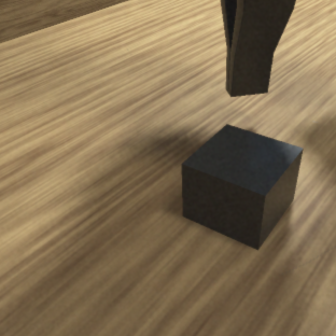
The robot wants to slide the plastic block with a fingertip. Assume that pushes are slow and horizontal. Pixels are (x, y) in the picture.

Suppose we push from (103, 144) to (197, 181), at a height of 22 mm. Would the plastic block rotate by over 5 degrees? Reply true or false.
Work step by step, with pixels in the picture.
In the picture, it goes mostly right.
The center of mass is at (241, 183). Projected to the push's height, it's at (242, 168).
The push's line passes below the center of mass.
Pushing right, below the center of mass, turns it counterclockwise.
Answer: true
